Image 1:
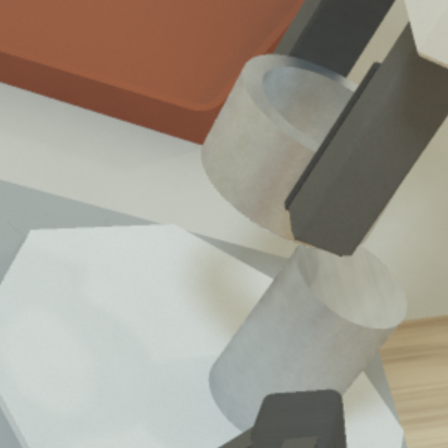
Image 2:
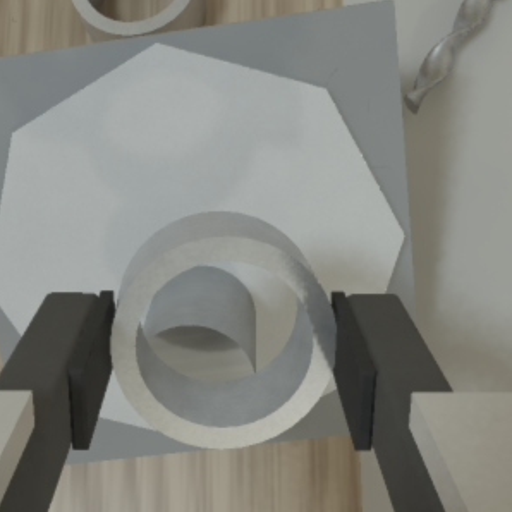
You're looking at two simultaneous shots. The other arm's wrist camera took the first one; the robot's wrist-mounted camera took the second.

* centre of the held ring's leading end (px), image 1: [286, 190]
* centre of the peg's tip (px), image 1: [352, 280]
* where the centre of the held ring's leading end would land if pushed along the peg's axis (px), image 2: [220, 290]
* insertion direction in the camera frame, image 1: [-0.53, 0.67, 0.51]

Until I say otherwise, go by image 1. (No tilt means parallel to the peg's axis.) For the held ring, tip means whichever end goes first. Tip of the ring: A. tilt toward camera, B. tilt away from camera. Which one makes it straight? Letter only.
B
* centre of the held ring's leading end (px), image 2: [218, 309]
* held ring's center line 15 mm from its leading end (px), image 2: [223, 340]

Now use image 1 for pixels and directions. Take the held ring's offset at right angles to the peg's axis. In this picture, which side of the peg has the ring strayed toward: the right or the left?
It has strayed toward the left.

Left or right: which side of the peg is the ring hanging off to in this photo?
left
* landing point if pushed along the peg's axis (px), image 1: [261, 226]
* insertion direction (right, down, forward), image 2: [0.03, -0.35, 0.93]
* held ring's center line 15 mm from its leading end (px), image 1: [323, 125]

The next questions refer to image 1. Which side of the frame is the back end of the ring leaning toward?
Left

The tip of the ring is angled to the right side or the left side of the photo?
It is angled to the right side.
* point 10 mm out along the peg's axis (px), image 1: [379, 244]
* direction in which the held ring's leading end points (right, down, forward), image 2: [-0.06, -0.31, 0.95]
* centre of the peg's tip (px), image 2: [191, 384]
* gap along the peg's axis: 9.8 mm
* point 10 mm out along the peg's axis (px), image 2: [187, 408]

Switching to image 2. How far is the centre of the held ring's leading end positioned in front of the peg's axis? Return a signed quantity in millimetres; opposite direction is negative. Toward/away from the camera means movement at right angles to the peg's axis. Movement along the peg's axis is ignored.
19.7

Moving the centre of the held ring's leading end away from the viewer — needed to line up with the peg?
yes
